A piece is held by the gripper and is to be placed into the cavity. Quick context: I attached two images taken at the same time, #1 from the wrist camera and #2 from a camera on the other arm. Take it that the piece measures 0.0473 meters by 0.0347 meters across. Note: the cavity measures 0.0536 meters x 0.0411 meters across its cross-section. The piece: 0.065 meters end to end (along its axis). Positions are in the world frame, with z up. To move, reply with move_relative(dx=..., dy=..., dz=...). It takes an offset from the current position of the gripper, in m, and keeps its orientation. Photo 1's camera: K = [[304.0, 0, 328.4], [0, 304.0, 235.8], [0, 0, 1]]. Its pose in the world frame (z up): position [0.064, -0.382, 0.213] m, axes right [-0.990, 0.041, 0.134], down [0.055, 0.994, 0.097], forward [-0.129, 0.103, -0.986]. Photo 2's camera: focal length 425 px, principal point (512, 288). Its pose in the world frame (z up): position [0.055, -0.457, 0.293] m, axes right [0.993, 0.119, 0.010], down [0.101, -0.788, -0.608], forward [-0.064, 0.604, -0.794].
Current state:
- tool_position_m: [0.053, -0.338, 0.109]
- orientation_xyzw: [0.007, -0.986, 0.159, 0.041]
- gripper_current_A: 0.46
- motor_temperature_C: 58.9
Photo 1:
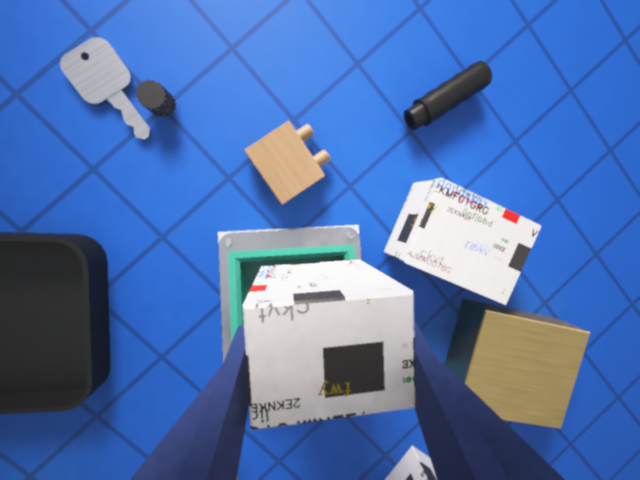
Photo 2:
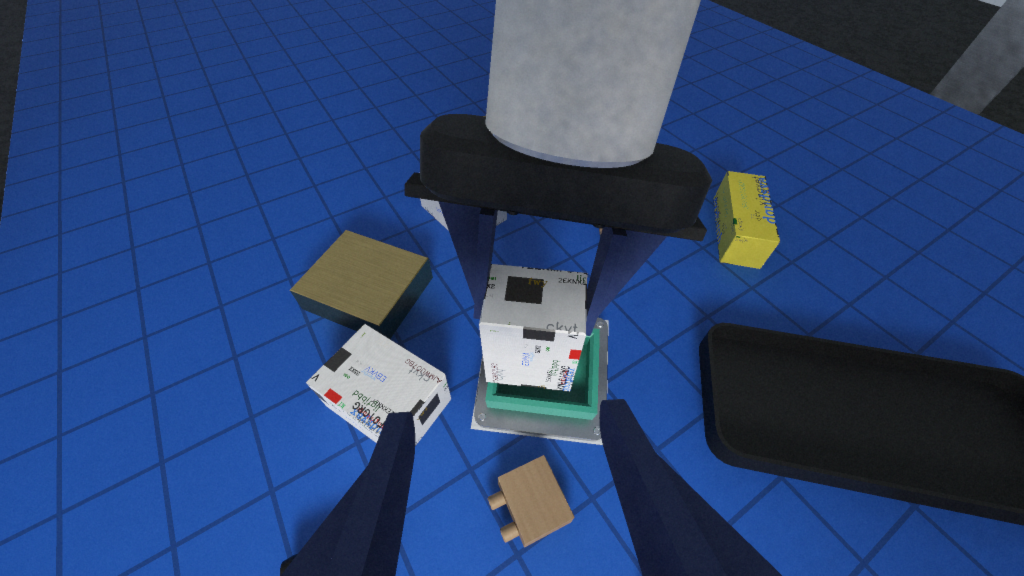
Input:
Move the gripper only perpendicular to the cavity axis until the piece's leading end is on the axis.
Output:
move_relative(dx=0.009, dy=0.001, dz=0.000)
